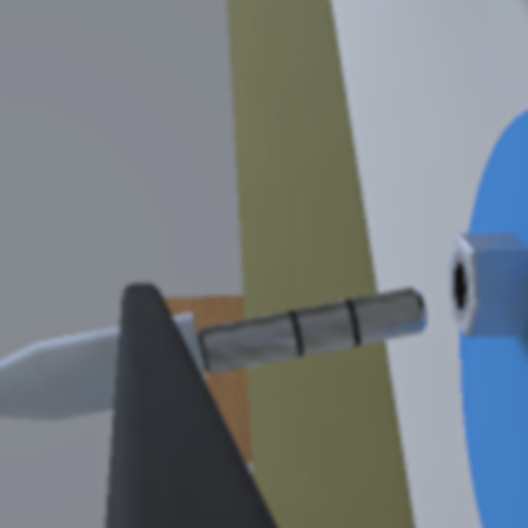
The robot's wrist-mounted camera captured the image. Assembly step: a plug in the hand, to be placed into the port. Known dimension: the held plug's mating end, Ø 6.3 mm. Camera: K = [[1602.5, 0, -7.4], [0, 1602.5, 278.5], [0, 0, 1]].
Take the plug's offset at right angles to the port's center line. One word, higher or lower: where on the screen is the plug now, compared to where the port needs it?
lower
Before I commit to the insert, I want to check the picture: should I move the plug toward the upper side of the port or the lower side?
Move it toward the upper side in the picture.
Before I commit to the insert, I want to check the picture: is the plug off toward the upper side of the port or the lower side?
It's off toward the lower side in the picture.
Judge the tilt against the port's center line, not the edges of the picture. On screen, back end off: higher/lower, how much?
Lower, 9°
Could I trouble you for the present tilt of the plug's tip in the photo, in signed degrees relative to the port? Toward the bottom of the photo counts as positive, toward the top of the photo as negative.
-9°
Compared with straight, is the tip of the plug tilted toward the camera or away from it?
The tip is tilted 4° toward the camera.
